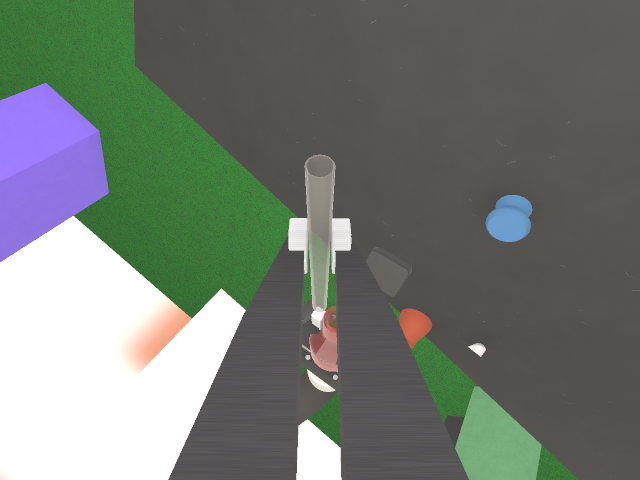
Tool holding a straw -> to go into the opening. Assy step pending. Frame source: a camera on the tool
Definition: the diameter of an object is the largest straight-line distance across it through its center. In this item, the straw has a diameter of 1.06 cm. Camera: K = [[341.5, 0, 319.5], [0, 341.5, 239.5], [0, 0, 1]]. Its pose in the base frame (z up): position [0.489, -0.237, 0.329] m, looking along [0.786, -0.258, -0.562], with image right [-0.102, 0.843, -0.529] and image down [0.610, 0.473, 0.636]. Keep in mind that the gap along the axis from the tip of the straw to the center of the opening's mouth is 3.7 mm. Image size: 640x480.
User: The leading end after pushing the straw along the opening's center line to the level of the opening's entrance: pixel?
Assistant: (319, 306)
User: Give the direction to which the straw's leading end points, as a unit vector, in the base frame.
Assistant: [0.98, 0.00, -0.18]
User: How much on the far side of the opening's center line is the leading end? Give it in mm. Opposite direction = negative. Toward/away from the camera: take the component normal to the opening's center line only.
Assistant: 8
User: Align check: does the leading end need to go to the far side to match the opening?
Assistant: no
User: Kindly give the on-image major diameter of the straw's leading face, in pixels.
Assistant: 14 px
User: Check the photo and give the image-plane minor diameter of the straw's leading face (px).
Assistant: 14 px
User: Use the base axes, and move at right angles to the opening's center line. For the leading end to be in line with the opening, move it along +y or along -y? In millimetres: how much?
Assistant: +y, 16 mm
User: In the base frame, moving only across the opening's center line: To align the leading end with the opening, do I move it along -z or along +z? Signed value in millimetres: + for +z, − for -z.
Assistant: 1
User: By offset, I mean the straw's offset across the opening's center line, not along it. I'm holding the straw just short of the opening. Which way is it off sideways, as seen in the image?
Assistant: Left.
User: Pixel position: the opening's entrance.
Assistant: (336, 319)
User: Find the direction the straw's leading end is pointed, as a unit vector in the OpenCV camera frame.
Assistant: [0.00, 0.48, 0.88]
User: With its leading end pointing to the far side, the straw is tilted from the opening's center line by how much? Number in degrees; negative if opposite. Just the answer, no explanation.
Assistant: 0
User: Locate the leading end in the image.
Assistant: (319, 305)
